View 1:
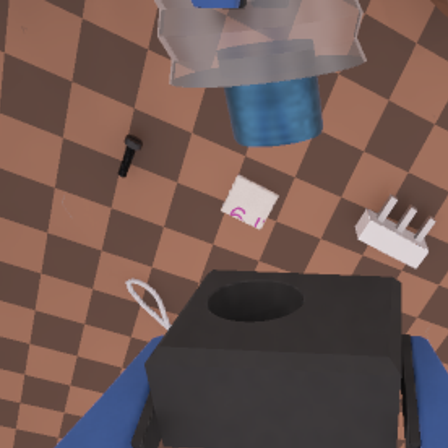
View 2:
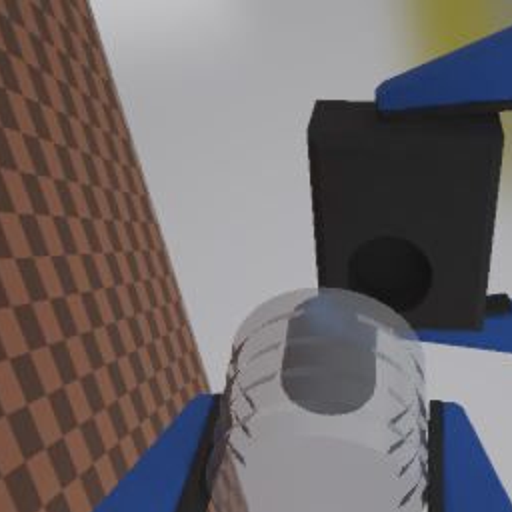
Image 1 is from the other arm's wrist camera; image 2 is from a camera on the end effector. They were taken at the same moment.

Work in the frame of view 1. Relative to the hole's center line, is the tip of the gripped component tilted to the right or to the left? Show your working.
Tip at (279, 136)
10 mm back along its center line: (267, 61)
If it were straight, that would be at (275, 60)
The difference has a component of 7.6 px to the left
At about 7.07 px/mm, that's 7.6 / 7.07 = 1.1 mm
Its back end leans asin(1.1 / 10) = 6° that way, so its tip points to the right
So: Right
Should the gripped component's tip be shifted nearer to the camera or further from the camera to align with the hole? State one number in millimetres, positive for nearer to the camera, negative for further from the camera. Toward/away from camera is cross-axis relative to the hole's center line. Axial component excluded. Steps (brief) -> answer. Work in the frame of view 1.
View 1: tip at (279, 136), hole at (255, 299)
View 2: tip at (332, 329), hole at (388, 277)
Let g be the gap along the axis, d the offset away from view 1's camera, and s the offset to the right in view 1
s ≈ 5.7 mm
In view 1 it looks 24.2 mm out along the axis: 0.91 g + 0.42 d - 0.01 s = 24.2
In view 2 it looks -8.2 mm across the axis (right is positive): -0.97 d - 0.26 s = -8.2
Solving: g = 23.5 mm, d = 6.9 mm
So: +6.9
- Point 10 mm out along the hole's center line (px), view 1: (250, 240)
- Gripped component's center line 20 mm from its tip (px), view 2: (324, 422)
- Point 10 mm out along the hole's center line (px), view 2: (387, 306)
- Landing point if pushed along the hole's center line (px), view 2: (343, 255)
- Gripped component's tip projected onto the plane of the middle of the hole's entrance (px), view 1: (288, 280)
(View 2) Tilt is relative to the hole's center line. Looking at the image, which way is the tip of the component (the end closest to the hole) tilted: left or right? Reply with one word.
left
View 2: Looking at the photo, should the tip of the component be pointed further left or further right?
It should be pointed further right.
